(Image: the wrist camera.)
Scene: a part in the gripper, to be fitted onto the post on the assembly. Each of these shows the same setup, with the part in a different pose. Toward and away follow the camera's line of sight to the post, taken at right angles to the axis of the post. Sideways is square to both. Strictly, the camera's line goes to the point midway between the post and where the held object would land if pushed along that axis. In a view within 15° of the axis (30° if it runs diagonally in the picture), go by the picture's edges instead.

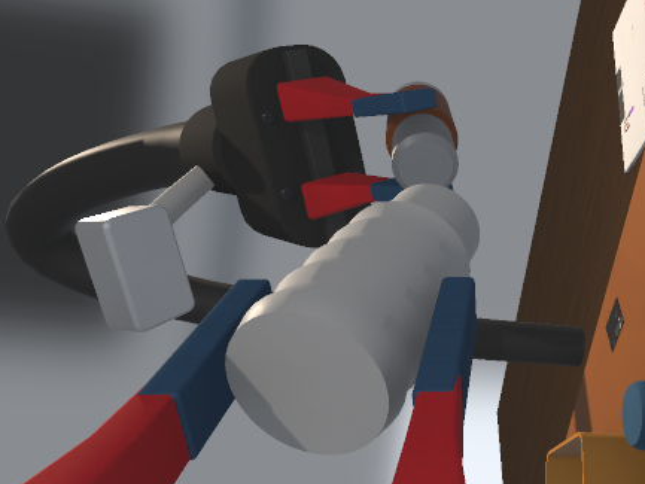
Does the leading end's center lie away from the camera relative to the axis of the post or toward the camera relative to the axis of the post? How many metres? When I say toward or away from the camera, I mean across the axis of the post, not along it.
Away, 0.0064 m
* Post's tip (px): (425, 166)
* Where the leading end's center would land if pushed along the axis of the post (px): (427, 185)

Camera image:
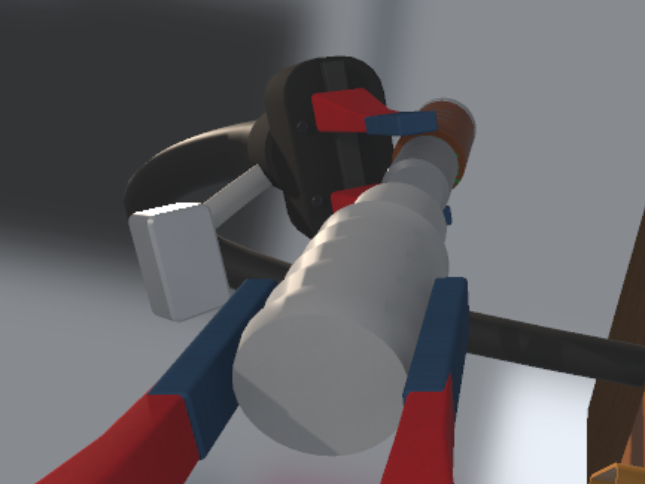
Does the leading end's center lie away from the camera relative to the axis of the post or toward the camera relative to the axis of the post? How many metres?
0.0000 m
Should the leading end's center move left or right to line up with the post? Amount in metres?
0.0000 m
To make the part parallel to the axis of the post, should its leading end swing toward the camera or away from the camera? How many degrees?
0°
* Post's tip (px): (414, 193)
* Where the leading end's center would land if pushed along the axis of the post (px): (414, 193)

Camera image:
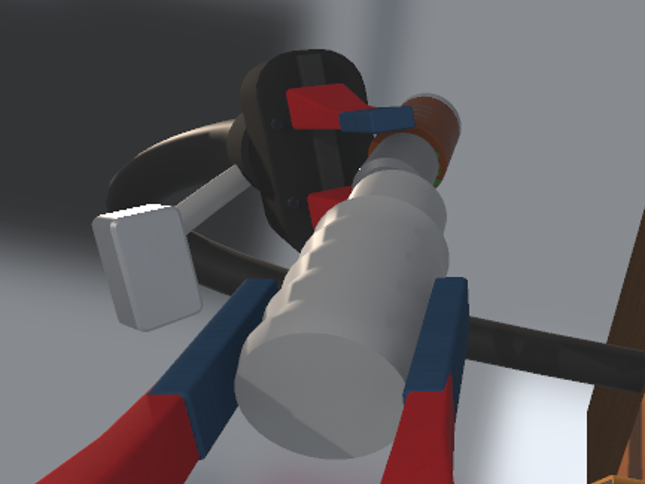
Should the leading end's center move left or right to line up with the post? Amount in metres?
Left, 0.0048 m
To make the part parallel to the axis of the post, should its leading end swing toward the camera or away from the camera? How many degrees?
Away, 5°
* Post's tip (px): (387, 195)
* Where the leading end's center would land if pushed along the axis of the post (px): (405, 198)

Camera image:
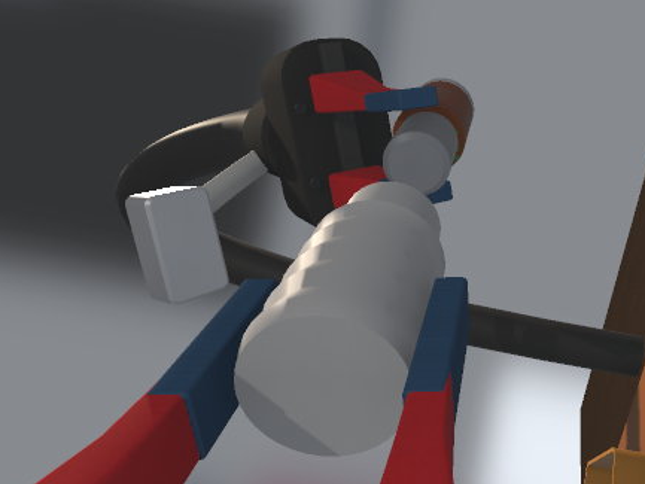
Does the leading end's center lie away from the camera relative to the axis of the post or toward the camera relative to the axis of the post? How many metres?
Away, 0.0076 m
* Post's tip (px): (415, 166)
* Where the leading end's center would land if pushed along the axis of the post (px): (409, 187)

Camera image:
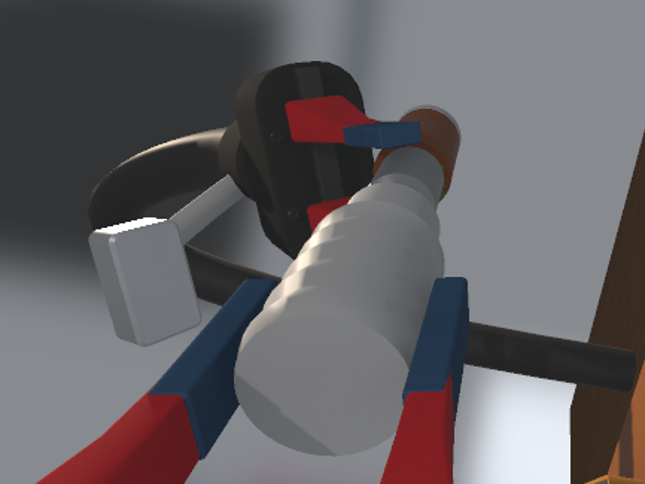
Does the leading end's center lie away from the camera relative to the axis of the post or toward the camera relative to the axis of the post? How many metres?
0.0000 m
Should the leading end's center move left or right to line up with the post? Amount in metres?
Left, 0.0001 m
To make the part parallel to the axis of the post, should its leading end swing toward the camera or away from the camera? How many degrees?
0°
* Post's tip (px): (398, 210)
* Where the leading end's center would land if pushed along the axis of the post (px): (398, 210)

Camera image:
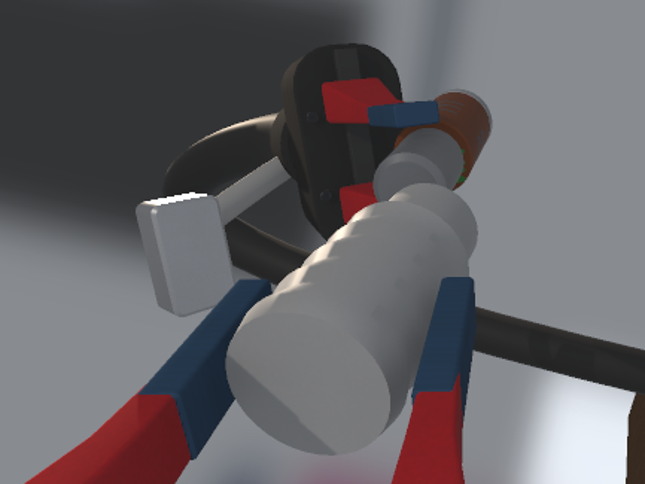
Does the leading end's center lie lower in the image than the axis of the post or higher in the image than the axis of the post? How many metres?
Lower, 0.0075 m
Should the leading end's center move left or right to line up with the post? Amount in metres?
Left, 0.0082 m
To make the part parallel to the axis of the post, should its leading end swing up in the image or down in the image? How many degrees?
0°
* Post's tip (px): (408, 190)
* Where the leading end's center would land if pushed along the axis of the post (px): (437, 215)

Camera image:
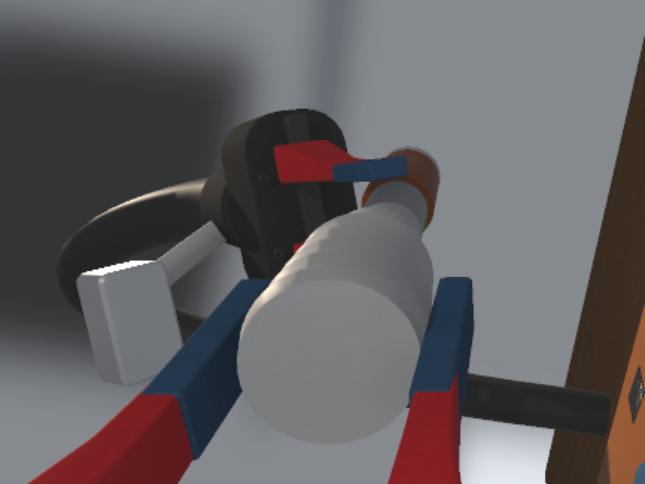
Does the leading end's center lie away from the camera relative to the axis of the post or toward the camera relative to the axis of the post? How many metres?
Toward, 0.0037 m
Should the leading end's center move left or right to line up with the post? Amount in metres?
Right, 0.0017 m
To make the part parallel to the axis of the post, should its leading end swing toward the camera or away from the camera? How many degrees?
Toward, 6°
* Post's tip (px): (387, 236)
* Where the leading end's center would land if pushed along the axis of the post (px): (386, 224)

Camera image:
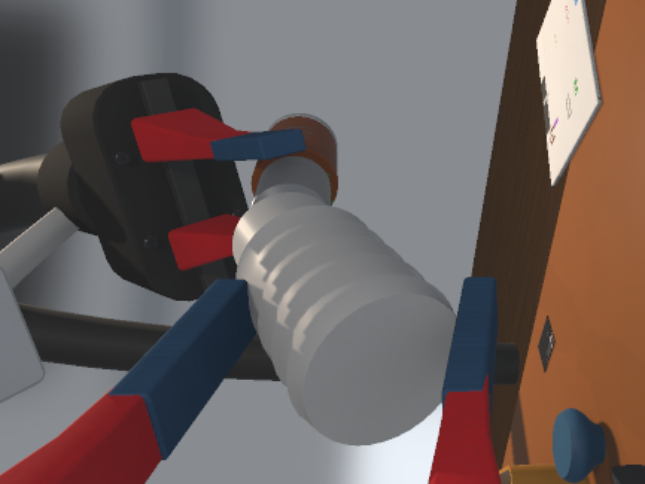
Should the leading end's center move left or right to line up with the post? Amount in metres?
0.0000 m
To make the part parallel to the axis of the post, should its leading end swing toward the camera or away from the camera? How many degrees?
Toward, 5°
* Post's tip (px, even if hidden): (290, 222)
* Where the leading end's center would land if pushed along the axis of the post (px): (290, 222)
